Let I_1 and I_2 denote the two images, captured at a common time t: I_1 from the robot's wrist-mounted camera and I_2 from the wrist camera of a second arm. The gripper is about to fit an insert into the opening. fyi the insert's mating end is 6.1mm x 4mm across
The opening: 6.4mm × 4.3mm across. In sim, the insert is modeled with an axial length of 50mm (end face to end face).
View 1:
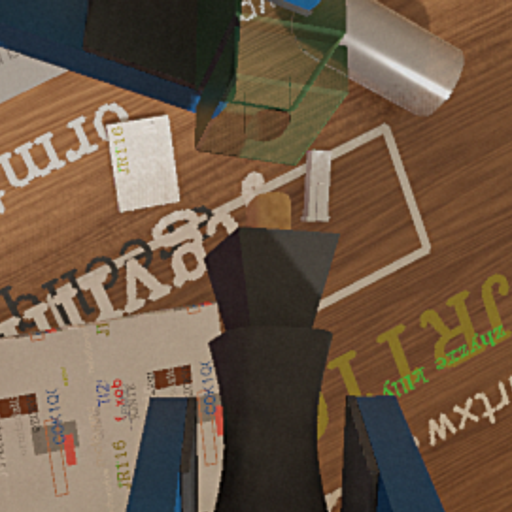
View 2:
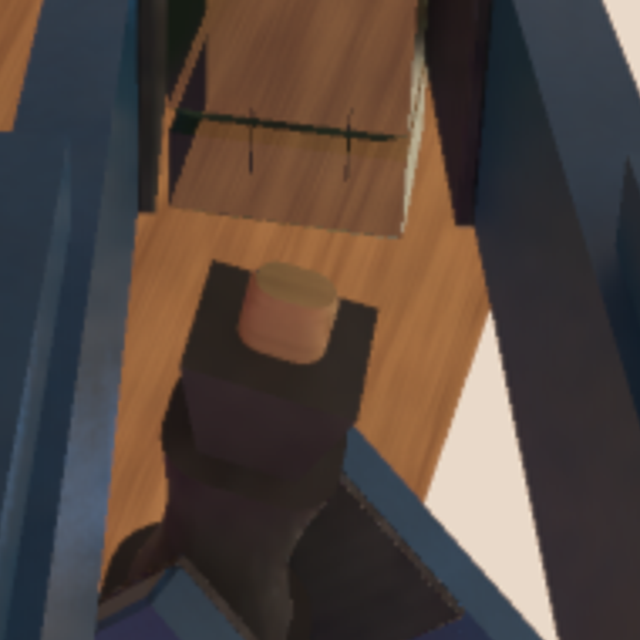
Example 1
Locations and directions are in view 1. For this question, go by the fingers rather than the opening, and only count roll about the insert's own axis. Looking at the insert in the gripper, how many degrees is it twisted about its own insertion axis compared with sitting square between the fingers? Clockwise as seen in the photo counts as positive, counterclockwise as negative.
18.5°

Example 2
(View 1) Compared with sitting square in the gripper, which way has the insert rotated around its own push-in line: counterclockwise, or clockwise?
It has rotated clockwise, by 18.5 degrees.

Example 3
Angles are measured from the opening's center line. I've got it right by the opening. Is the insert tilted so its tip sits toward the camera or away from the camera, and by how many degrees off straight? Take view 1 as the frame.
Tip toward the camera, 11.4°
